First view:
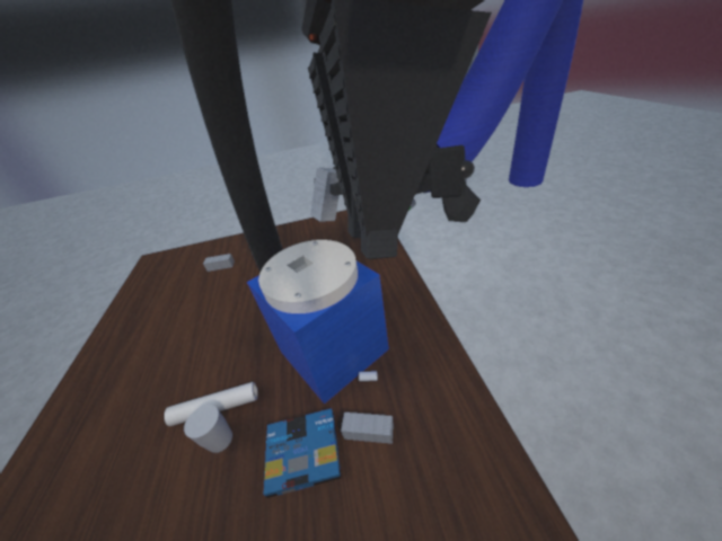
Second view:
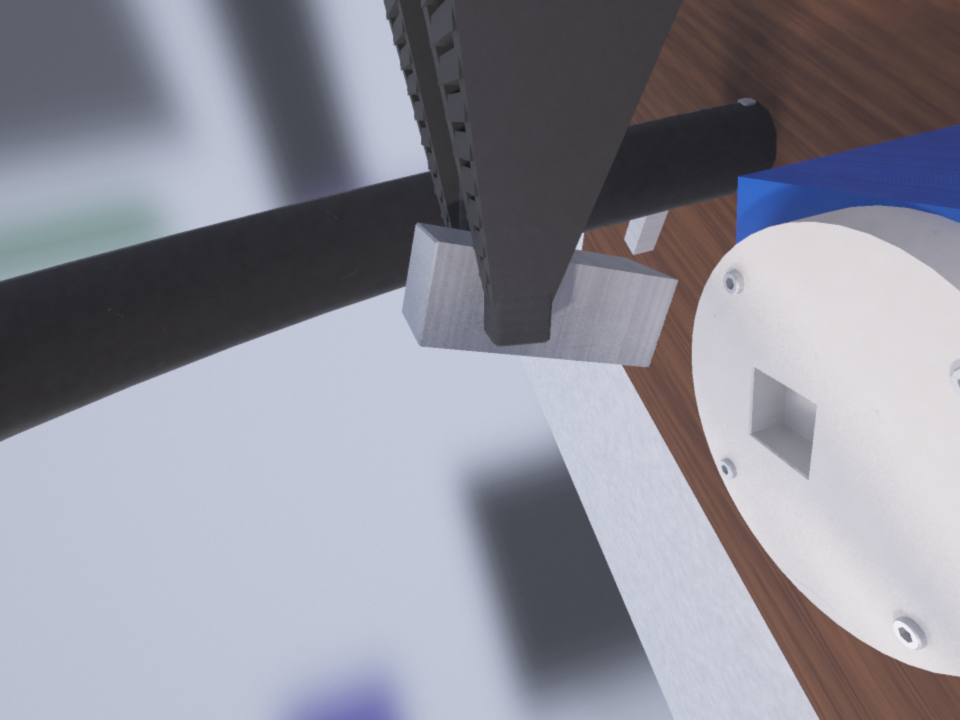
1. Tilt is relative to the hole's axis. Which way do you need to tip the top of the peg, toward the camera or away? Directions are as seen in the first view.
toward
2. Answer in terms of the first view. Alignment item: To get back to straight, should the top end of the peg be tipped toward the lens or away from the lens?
The top end should be tipped 7° toward the lens.
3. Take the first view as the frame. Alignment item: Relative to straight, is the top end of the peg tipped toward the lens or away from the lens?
The top end is tipped 7° away from the lens.
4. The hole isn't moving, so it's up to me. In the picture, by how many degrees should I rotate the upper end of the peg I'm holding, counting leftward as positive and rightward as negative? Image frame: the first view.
22°
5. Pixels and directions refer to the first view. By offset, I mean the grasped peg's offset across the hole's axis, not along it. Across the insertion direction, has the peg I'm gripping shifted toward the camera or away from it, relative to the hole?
It has shifted away from the camera.
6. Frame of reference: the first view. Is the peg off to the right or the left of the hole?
It's off to the right.
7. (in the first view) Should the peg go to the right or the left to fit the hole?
It should go to the left.
